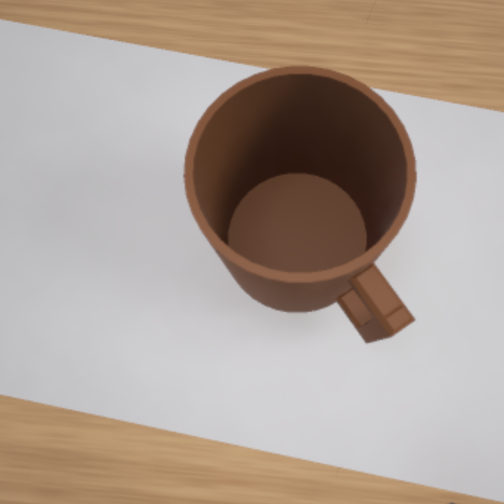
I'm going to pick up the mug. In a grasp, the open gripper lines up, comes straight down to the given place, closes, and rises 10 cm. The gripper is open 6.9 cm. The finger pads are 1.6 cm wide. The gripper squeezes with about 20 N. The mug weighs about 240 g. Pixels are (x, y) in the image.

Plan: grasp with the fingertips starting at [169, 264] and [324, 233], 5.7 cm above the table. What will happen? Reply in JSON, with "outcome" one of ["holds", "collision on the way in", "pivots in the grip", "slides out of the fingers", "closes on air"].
{"outcome": "holds"}
